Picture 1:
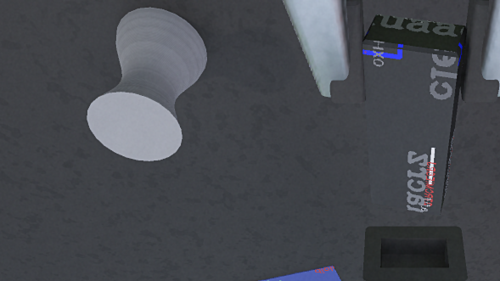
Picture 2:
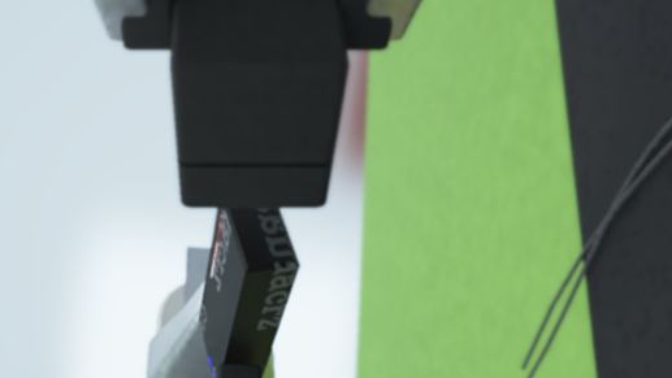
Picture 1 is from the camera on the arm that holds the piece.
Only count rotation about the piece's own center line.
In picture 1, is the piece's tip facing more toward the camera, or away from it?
Away
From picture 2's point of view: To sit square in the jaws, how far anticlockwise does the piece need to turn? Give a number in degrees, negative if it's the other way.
-14
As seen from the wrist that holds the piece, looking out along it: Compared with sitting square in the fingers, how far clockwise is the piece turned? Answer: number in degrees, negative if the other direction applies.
14
